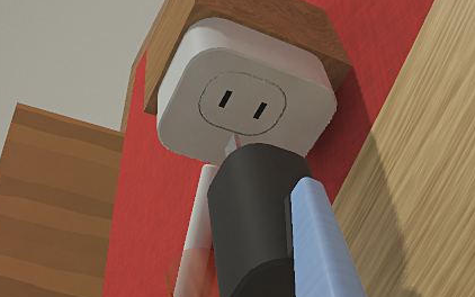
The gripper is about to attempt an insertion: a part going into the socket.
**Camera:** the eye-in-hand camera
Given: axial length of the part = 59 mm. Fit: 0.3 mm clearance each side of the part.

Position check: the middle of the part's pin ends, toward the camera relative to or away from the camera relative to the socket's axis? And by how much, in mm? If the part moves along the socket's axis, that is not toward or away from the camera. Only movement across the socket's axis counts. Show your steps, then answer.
Tip at (250, 147), socket at (242, 104)
Gap along the axis ≈ 22.0 mm
Pushed straight in, it lands at (242, 105)
Its miss has a component of 0.4 px away from the camera
Scale that way ≈ 2.47 px/mm
Offset = 0.4 / 2.47 = 0.2 mm
Answer: 0.2 mm away
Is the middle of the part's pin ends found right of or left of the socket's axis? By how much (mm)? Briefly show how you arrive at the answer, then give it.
Tip at (250, 147), socket at (242, 104)
Gap along the axis ≈ 22.0 mm
Pushed straight in, it lands at (242, 105)
Its miss has a component of 0.4 px left
Scale that way ≈ 3.05 px/mm
Offset = 0.4 / 3.05 = 0.1 mm
Answer: 0.1 mm left
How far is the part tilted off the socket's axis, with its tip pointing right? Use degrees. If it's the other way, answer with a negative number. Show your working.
Tip at (250, 147)
50 mm back along its center line: (278, 273)
If it were straight, that would be at (274, 279)
The difference has a component of 5.0 px right
At about 4.21 px/mm, that's 5.0 / 4.21 = 1.2 mm
Its back end leans asin(1.2 / 50) = 1° that way, so its tip points left
Answer: -1
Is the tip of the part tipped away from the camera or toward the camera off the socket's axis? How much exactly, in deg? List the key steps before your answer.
If it were straight, the part would be seen about 40° from end-on
It's seen about 38° from end-on
Its back end leans 40 - 38 = 2° toward the camera, so its tip points away from the camera
Answer: 2° away
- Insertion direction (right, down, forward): [-0.12, -0.71, 0.70]
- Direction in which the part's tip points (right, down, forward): [-0.14, -0.67, 0.73]
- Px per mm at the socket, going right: 3.1
